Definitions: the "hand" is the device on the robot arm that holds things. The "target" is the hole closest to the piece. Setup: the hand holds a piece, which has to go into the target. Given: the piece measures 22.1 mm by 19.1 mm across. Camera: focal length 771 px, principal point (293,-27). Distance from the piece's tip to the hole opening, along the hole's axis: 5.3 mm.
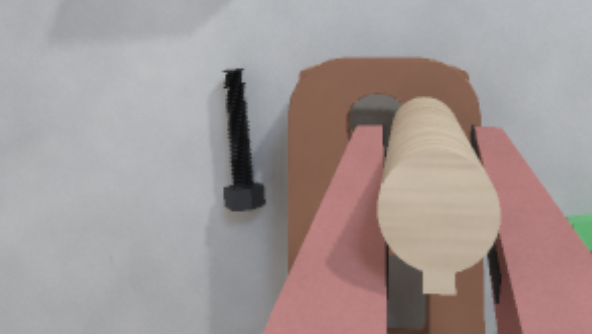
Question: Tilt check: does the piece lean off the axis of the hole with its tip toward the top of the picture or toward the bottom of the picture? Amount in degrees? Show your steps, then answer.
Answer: Tip at (424,129)
50 mm back along its center line: (429,156)
If it were straight, that would be at (436,156)
The difference has a component of 0.1 px toward the bottom of the picture
At about 4.45 px/mm, that's 0.1 / 4.45 = 0.0 mm
Its rear end leans asin(0.0 / 50) = 0° that way
Final answer: 0°

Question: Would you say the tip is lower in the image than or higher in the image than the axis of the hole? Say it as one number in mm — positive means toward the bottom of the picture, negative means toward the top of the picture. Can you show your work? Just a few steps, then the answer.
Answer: Tip at (424,129), hole at (378,126)
Gap along the axis ≈ 5.3 mm
Pushed straight in, it lands at (423,127)
Its miss has a component of 0.4 px toward the bottom of the picture
Scale that way ≈ 3.37 px/mm
Offset = 0.4 / 3.37 = 0.1 mm
Final answer: 0.1

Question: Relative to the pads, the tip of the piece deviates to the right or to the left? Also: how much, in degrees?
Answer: Right, 2°

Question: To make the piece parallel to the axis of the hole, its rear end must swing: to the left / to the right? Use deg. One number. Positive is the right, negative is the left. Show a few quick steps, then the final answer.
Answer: Tip at (424,129)
50 mm back along its center line: (429,156)
If it were straight, that would be at (436,156)
The difference has a component of 7.2 px to the left
At about 4.45 px/mm, that's 7.2 / 4.45 = 1.6 mm
Its rear end leans asin(1.6 / 50) = 2° that way, so its tip points to the right
Final answer: 2
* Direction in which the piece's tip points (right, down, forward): [0.15, 0.08, 0.99]
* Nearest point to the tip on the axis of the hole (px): (377,128)
